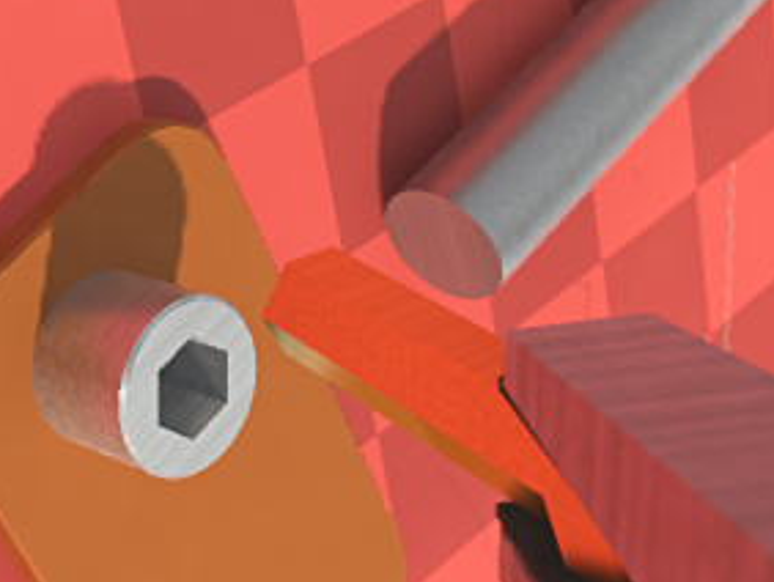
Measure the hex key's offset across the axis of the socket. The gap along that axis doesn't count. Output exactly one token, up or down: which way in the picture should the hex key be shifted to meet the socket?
down

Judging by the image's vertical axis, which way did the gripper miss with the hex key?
Up

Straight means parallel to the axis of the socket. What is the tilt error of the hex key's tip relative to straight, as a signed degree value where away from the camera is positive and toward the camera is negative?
+3.0°

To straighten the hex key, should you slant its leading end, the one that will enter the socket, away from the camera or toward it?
toward

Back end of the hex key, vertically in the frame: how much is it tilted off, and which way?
12.3°, down

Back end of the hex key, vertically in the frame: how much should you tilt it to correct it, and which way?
12.3°, up

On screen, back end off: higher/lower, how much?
Lower, 12.3°

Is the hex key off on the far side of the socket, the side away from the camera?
No

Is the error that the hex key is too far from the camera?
No

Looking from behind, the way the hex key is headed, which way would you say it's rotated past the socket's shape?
Clockwise.
